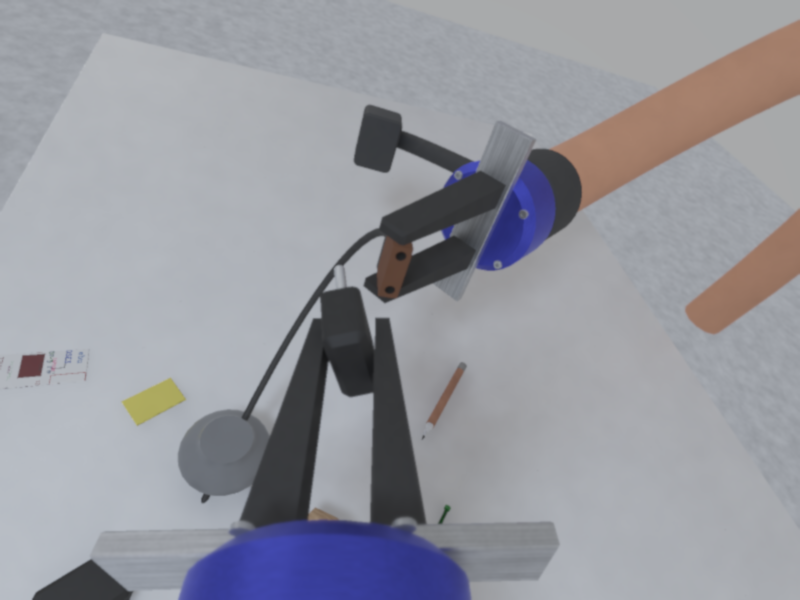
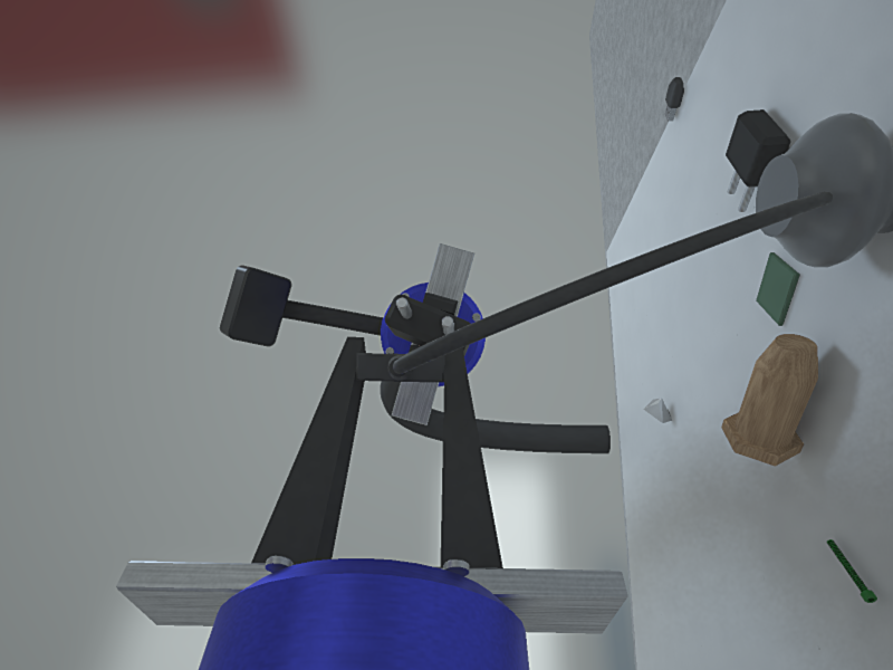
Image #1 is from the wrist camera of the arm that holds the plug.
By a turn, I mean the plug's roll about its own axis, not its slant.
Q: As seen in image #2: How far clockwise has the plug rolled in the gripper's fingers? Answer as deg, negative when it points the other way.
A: 7
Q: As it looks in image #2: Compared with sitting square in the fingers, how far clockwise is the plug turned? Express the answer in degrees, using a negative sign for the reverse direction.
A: 7
